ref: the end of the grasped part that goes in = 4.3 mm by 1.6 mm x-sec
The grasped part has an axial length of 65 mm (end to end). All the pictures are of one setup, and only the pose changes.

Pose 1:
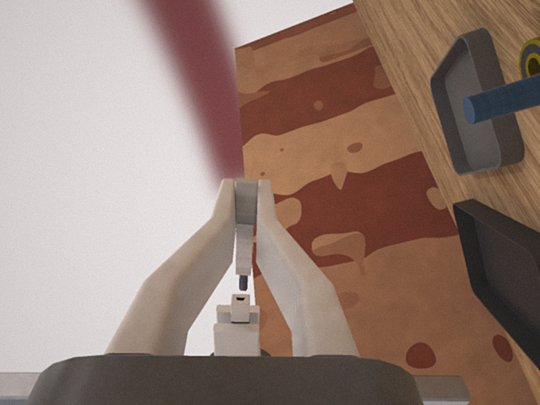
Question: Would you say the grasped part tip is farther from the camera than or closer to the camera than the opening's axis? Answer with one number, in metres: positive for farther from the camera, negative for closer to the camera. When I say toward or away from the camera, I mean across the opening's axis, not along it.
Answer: -0.0016
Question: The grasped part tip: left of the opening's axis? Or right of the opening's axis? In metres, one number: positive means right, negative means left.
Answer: +0.0013
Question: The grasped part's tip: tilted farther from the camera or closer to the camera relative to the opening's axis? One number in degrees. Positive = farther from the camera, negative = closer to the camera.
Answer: 0
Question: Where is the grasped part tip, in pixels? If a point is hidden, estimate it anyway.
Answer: (243, 289)
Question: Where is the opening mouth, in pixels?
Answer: (240, 299)
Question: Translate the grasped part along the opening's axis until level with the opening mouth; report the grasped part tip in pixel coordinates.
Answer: (243, 301)

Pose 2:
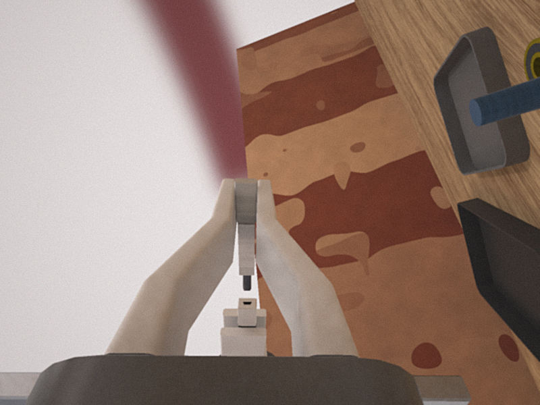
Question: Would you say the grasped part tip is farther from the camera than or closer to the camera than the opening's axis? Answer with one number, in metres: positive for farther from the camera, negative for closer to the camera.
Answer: 0.0000
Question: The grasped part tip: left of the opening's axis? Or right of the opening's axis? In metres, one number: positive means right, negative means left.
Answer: 0.0000
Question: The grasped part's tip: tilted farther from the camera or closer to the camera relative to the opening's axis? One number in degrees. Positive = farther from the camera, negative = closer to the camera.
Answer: 0
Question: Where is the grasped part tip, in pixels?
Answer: (247, 289)
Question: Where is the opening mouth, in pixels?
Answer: (247, 303)
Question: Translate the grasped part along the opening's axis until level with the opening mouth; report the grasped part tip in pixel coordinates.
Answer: (247, 303)

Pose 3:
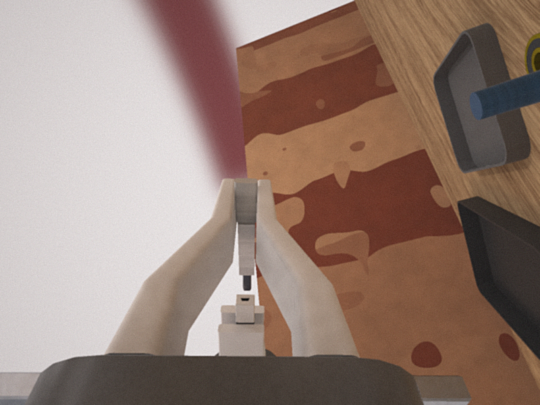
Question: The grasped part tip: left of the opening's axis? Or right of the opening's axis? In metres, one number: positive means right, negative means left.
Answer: +0.0011
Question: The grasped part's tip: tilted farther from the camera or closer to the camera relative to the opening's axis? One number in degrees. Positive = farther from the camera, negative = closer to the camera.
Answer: 0
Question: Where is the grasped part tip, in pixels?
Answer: (247, 289)
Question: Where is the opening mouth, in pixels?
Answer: (245, 299)
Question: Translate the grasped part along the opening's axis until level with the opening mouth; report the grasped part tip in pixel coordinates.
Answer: (247, 299)
